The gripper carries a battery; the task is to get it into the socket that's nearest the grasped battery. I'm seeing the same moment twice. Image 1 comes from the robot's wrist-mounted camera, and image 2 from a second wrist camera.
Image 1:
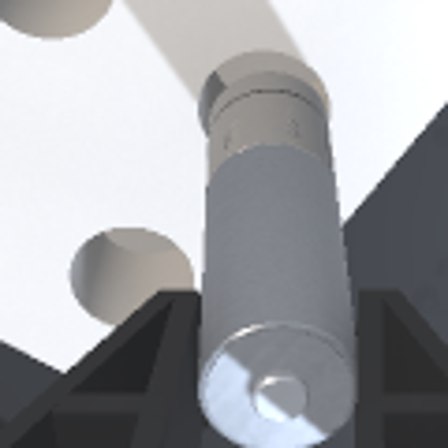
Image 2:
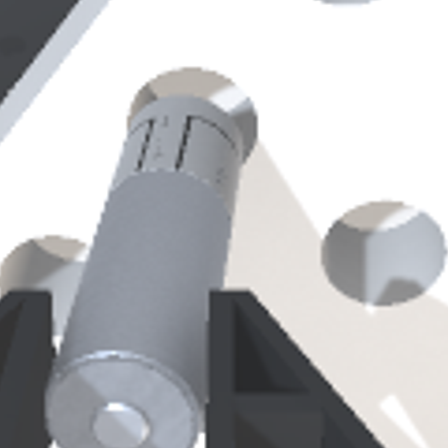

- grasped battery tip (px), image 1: [268, 123]
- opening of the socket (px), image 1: [264, 110]
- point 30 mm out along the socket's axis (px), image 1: [255, 244]
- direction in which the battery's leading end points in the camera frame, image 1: [-0.09, -0.46, 0.88]
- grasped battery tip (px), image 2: [185, 145]
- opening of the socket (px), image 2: [192, 126]
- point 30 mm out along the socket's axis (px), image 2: [175, 262]
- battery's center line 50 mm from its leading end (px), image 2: [120, 419]
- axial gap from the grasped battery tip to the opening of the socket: 0.42 cm
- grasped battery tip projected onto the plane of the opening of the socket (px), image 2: [187, 129]
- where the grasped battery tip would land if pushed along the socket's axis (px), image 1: [269, 107]
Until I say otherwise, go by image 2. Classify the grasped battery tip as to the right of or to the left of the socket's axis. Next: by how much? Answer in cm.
left, 0.06 cm
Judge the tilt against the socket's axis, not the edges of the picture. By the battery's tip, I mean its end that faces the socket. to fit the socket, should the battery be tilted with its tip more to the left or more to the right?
left
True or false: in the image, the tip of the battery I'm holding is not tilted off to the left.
True
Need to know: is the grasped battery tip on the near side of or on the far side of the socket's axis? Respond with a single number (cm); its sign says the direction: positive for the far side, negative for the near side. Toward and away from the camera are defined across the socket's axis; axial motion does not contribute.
0.05
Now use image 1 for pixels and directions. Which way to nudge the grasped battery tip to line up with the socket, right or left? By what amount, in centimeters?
left, 0.06 cm
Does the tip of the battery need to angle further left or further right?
Further right
